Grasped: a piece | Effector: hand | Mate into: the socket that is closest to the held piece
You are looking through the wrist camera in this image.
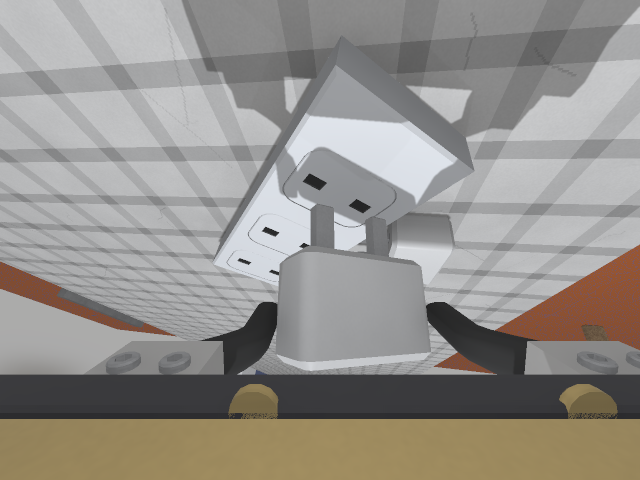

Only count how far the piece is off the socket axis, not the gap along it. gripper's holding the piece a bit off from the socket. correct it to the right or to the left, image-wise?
to the left
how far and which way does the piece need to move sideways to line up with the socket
5 mm left
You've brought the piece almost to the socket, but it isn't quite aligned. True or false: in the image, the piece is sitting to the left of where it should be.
False
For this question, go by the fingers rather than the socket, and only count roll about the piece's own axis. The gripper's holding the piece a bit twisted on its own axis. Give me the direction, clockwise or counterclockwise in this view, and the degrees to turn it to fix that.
Counterclockwise, 29°
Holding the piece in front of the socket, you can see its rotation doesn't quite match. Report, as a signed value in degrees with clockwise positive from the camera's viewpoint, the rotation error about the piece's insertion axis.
-2 degrees
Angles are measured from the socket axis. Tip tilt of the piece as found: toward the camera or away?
As found, the tip is tilted 16° toward the camera.
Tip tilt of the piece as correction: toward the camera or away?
As correction, the tip should be tilted 16° away from the camera.
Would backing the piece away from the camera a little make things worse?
No
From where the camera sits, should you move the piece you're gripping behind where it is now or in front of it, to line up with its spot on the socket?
Behind
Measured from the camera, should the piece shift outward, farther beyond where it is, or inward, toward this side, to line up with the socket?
Outward
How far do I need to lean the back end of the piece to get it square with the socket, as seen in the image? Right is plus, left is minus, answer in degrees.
-7°
